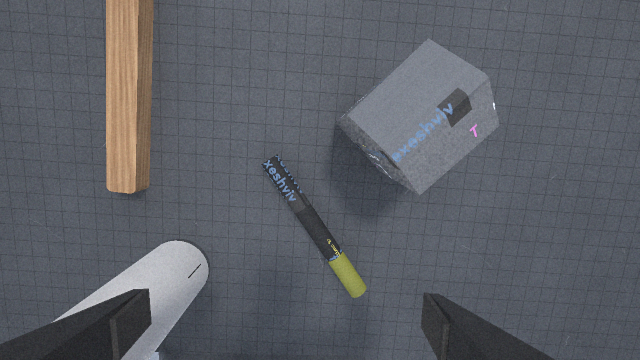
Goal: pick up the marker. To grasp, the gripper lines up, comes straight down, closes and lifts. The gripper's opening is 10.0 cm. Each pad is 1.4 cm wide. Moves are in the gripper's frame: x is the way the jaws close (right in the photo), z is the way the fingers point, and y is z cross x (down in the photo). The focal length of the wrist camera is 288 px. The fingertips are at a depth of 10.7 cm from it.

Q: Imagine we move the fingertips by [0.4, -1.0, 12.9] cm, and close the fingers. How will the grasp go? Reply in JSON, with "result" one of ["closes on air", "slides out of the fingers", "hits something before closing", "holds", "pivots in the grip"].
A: {"result": "closes on air"}

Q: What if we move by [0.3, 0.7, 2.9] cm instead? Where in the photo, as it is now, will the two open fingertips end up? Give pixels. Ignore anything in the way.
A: [194, 284] and [405, 287]

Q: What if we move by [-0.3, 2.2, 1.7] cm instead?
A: [170, 328] and [397, 331]
